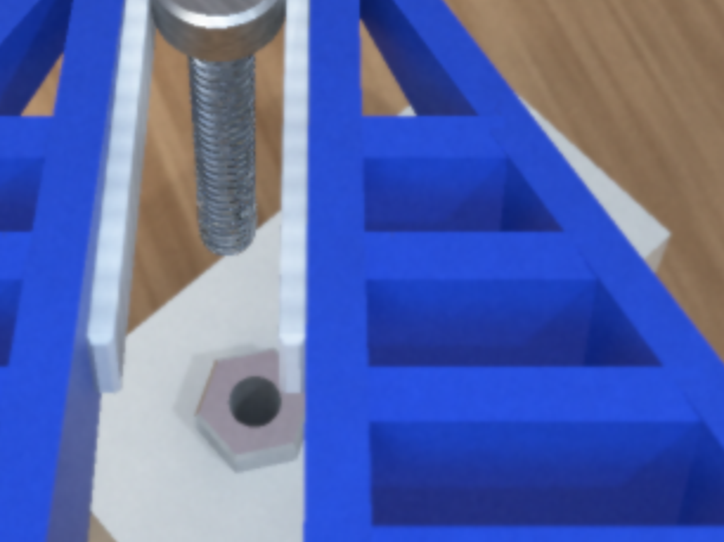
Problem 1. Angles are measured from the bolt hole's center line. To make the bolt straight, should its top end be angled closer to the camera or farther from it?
It should be angled closer to the camera.
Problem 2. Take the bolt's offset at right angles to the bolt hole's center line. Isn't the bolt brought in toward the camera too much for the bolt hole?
Yes
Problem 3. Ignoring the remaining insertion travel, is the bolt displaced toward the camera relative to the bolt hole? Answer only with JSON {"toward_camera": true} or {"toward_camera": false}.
{"toward_camera": true}
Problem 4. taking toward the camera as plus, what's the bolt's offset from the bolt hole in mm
+3 mm
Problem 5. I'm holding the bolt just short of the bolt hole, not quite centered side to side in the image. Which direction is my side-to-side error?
Leftward.
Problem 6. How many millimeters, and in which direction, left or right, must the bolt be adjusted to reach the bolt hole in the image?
1 mm, right
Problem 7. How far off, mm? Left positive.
1 mm
